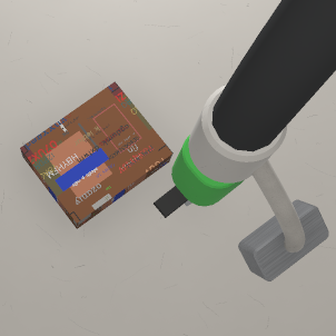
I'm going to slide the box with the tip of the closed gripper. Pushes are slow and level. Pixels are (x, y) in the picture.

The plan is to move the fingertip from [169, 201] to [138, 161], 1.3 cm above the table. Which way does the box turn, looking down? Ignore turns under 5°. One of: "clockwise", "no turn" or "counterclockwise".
counterclockwise
